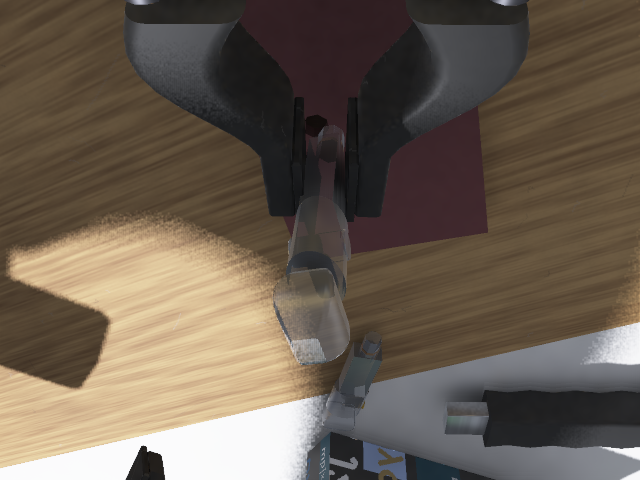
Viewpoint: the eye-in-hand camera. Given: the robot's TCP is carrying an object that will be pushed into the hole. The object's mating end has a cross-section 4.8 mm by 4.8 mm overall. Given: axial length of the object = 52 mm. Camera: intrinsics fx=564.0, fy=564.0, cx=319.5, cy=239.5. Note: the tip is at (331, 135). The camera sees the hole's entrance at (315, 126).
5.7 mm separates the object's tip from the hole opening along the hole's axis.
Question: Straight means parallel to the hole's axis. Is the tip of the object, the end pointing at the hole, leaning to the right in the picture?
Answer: Yes

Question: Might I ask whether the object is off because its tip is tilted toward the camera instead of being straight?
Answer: No

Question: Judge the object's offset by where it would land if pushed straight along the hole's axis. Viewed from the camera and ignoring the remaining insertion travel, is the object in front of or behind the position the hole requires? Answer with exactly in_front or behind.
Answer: in_front

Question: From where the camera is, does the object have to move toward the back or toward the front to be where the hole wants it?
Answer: back
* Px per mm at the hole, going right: 4.9
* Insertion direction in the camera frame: [0.04, -0.68, 0.73]
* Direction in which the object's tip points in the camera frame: [0.07, -0.66, 0.75]
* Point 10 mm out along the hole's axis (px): (313, 154)
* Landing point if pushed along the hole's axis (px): (332, 120)
